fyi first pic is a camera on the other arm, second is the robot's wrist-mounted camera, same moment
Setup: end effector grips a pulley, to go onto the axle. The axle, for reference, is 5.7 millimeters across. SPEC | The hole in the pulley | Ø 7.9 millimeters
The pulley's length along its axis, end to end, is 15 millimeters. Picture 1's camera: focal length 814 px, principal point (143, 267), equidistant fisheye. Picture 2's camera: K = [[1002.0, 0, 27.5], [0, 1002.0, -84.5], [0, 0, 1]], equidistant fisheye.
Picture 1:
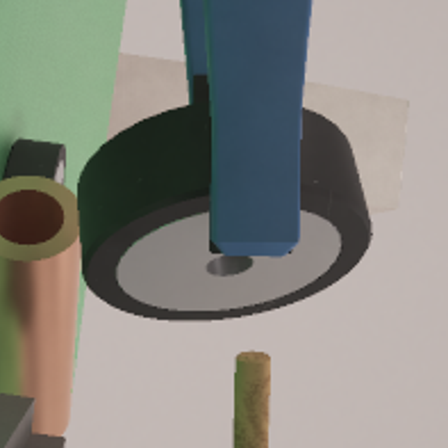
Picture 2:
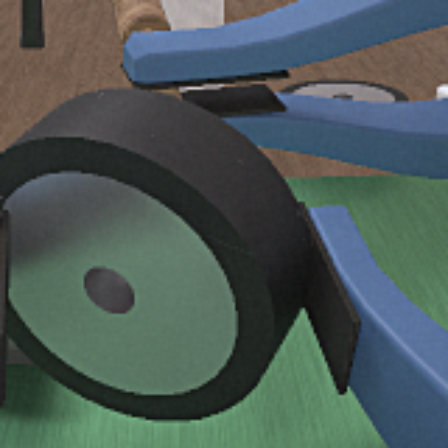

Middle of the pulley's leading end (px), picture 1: (229, 265)
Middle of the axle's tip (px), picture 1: (253, 354)
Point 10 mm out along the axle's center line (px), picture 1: (254, 291)
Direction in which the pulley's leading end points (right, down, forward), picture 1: [0.10, 0.89, -0.44]
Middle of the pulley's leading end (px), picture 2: (159, 231)
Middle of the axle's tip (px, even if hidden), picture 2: (186, 167)
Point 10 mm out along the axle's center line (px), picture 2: (195, 198)
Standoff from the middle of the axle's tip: 13.5 mm
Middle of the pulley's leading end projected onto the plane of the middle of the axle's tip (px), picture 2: (149, 187)
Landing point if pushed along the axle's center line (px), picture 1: (228, 347)

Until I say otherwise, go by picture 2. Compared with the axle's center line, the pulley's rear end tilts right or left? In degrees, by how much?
Left, 33 degrees

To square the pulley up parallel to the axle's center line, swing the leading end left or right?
Left

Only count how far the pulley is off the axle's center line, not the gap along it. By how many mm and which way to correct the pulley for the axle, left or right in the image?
6.3 mm right

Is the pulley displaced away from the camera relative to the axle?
Yes

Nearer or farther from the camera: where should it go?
nearer
